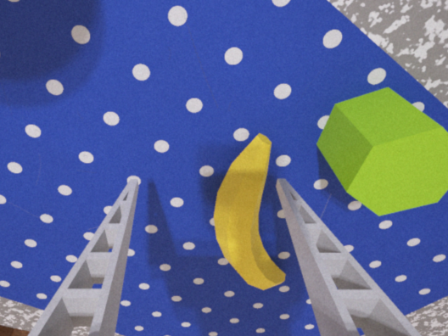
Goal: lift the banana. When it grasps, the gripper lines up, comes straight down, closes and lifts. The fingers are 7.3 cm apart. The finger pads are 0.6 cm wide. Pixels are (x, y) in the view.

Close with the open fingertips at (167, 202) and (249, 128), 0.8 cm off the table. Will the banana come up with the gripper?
No.
